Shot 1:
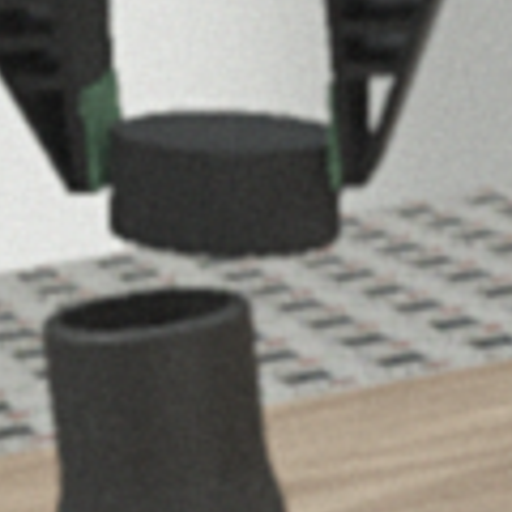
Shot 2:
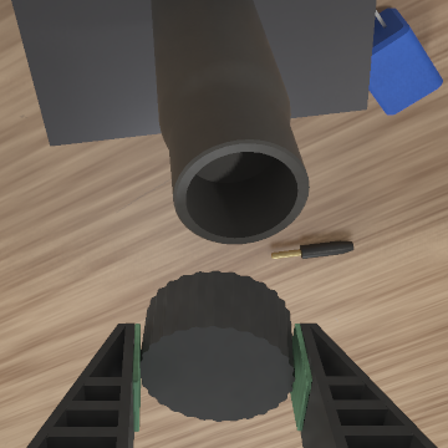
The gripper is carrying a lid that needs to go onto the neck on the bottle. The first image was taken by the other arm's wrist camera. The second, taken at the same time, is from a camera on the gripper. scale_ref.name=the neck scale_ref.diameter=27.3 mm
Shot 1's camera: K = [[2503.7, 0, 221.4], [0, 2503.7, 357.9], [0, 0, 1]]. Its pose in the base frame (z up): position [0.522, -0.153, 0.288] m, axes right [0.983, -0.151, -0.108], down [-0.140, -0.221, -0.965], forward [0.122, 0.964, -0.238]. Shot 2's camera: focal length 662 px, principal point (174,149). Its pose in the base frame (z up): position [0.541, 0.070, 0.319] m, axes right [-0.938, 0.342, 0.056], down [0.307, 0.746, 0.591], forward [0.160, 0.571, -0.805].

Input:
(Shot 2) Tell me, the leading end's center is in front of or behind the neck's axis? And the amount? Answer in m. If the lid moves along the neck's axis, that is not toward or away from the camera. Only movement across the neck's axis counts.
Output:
behind, 0.0334 m

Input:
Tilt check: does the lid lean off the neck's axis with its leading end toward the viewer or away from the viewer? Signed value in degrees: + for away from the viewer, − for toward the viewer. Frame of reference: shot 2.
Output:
1.5

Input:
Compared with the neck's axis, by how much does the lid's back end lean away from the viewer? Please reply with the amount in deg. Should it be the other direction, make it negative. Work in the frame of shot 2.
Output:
-1.5

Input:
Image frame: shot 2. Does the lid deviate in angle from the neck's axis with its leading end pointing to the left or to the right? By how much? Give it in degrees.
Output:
right, 8.1 degrees

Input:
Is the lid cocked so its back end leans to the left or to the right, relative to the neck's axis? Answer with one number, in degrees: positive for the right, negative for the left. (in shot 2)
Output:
-8.1
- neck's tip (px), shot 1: (145,310)
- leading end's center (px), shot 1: (223,232)
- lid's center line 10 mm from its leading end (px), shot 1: (226,162)
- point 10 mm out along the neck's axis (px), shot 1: (136,233)
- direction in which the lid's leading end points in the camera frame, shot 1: [-0.03, 0.96, 0.27]
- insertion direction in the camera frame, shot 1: [0.11, 0.97, 0.24]
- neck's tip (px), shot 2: (241,197)
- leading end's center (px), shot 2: (218,321)
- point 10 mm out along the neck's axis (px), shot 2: (249,231)
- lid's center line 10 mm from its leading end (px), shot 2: (216,358)
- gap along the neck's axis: 0.0025 m
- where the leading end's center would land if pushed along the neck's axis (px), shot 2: (217,312)
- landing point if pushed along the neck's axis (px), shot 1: (225,250)

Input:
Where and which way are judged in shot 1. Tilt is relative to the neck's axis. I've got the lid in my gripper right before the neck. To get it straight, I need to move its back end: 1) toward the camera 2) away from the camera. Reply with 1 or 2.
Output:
2

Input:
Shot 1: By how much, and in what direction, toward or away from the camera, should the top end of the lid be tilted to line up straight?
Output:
2.0° away from the camera
